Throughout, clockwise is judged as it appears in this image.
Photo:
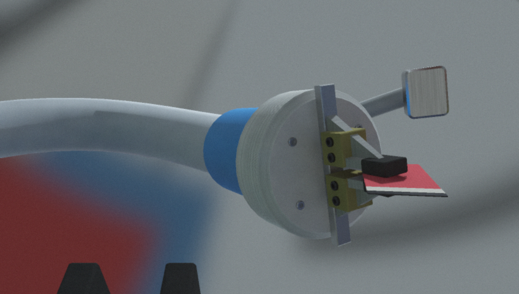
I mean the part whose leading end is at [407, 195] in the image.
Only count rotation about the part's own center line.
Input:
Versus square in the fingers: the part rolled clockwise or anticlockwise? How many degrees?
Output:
Clockwise, 7°
